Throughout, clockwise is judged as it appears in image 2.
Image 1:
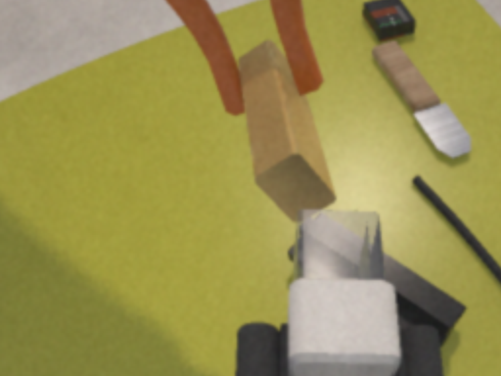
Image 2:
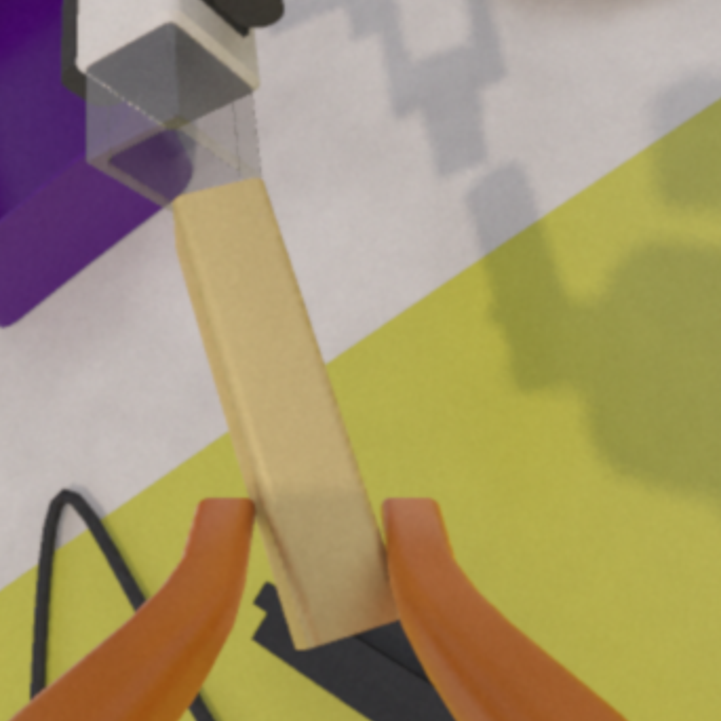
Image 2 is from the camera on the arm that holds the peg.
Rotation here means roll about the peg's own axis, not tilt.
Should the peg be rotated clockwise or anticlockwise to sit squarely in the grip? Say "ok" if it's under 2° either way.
Anticlockwise
